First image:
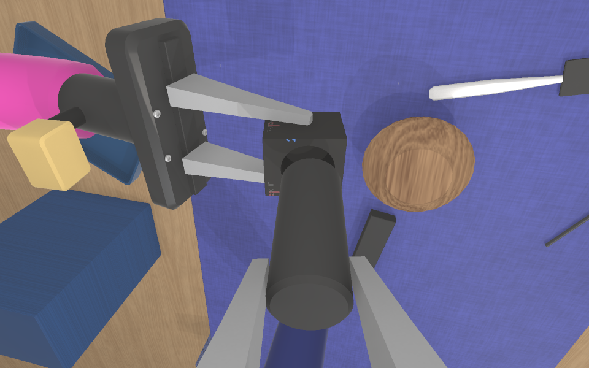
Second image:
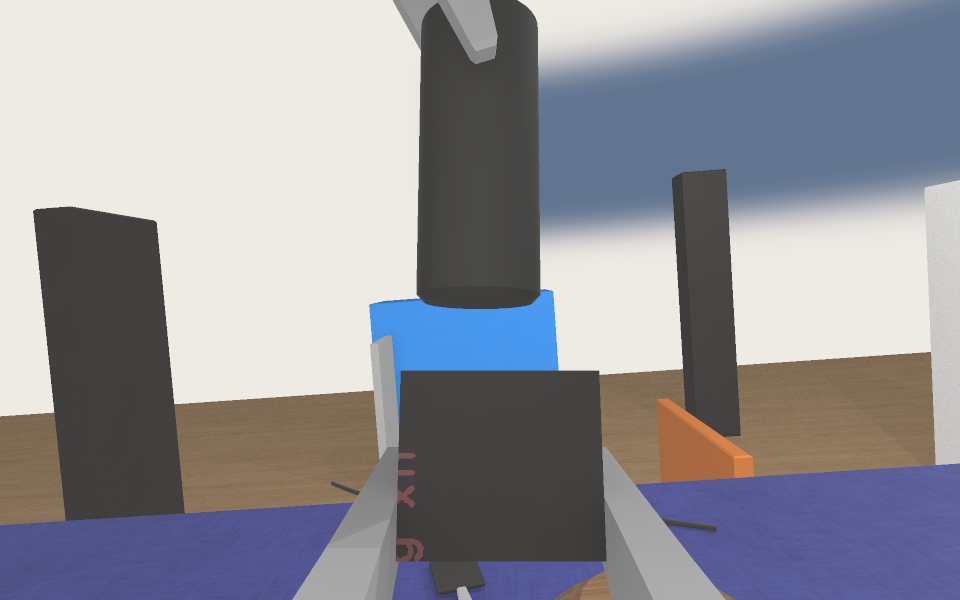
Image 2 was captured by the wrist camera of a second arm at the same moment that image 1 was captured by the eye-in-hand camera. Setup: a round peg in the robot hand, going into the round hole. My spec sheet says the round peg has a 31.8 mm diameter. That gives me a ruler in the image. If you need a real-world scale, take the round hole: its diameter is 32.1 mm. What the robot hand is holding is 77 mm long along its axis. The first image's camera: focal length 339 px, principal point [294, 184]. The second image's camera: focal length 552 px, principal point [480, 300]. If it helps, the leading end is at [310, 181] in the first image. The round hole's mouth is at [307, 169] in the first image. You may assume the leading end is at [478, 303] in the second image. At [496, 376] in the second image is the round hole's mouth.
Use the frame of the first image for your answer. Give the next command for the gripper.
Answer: Swing the round peg's tail end 3° to the right, pivoting on its leading end. Shift the round peg 1 mm to the left and 4 mm further from the camera. Then slide it straight in.
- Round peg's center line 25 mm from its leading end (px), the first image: [310, 212]
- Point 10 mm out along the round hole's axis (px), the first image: [308, 179]
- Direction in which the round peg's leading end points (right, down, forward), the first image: [0.05, -0.59, 0.81]
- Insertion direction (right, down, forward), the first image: [-0.01, -0.59, 0.81]
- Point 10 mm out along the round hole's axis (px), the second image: [496, 336]
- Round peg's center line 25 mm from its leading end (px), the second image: [478, 208]
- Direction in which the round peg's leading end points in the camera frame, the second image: [0.00, 0.99, -0.13]
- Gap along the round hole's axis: 19 mm
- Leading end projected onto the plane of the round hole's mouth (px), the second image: [478, 376]
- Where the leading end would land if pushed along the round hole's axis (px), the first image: [309, 163]
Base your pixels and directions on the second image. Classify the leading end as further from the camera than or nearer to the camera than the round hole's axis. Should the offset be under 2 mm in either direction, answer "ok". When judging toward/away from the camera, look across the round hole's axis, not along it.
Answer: ok
